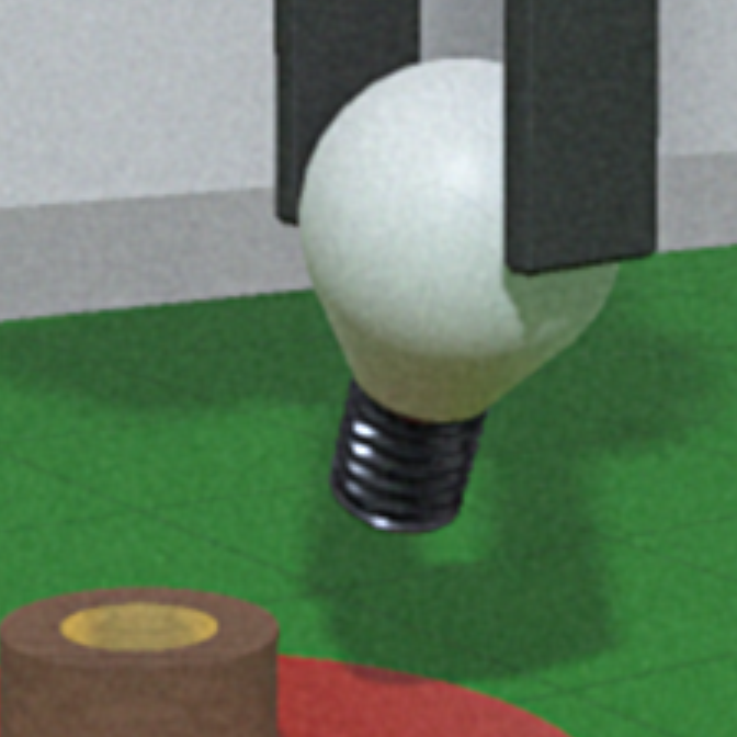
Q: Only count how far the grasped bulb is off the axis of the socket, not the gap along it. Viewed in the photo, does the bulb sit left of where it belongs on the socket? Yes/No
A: No
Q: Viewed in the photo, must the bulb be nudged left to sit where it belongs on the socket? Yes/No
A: Yes
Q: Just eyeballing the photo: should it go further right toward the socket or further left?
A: It should go further left.
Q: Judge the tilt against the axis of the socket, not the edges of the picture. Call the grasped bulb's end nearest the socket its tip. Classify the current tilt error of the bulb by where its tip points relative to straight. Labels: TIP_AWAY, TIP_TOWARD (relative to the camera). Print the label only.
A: TIP_AWAY
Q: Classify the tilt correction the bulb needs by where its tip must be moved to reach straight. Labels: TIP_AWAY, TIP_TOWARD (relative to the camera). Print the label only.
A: TIP_TOWARD
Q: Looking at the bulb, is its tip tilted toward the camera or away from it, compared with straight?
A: away
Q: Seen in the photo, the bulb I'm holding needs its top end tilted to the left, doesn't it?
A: Yes
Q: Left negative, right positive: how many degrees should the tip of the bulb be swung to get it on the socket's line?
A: 9.8°
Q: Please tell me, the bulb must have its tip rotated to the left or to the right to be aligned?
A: To the right.
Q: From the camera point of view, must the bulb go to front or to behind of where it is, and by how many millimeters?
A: To front, 18.0 mm
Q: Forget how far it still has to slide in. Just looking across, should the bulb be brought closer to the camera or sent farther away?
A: closer
